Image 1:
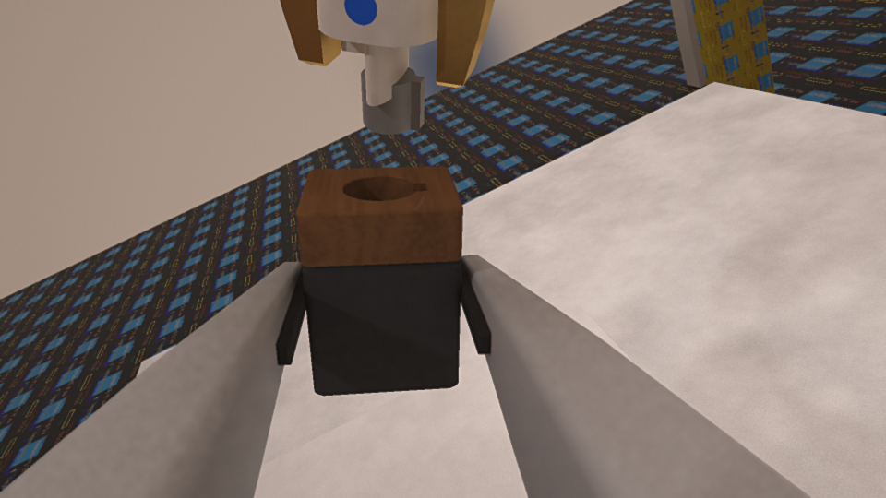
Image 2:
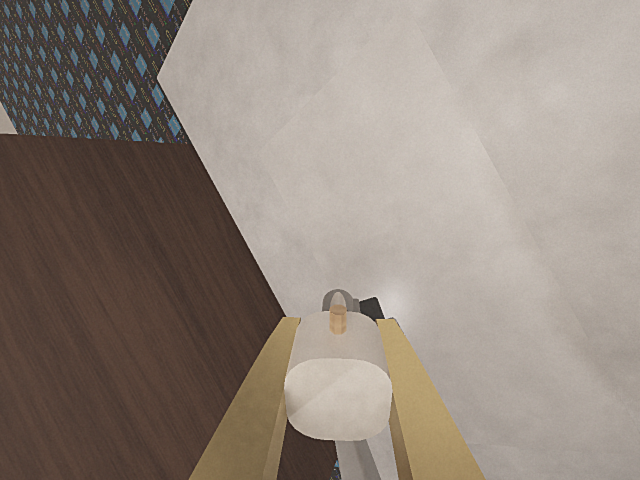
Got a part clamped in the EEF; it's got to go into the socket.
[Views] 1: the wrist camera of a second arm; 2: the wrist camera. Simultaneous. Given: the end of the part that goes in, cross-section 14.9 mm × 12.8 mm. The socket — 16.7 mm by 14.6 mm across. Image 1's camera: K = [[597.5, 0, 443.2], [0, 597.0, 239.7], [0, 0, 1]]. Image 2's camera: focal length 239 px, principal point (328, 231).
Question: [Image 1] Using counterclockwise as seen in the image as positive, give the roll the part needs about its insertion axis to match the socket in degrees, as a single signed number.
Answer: 22
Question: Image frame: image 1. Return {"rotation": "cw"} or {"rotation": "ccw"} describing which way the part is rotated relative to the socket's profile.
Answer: {"rotation": "cw"}
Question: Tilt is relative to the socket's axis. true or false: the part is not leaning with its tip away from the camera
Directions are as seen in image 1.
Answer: false
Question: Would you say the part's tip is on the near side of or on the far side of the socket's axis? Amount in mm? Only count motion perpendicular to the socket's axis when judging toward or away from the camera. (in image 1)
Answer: far side, 33.4 mm
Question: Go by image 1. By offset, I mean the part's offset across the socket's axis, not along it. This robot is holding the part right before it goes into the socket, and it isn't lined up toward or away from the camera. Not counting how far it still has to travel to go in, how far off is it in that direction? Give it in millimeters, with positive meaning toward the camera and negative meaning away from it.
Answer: -33.4 mm
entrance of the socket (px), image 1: (380, 187)
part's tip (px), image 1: (389, 122)
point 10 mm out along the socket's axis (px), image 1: (378, 138)
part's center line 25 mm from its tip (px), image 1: (387, 20)
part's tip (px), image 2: (338, 301)
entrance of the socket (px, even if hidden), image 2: (359, 367)
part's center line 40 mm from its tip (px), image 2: (337, 395)
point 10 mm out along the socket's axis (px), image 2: (359, 383)
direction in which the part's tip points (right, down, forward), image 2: [0.04, -0.34, 0.94]
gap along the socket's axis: 4.9 mm
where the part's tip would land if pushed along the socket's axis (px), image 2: (339, 297)
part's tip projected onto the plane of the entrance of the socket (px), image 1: (389, 141)
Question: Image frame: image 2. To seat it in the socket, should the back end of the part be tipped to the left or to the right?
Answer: left
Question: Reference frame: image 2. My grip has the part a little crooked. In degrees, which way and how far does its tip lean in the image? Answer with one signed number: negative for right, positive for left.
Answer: 6°
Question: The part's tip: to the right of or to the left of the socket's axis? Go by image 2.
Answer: left
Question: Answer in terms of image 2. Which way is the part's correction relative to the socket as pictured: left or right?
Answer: Right
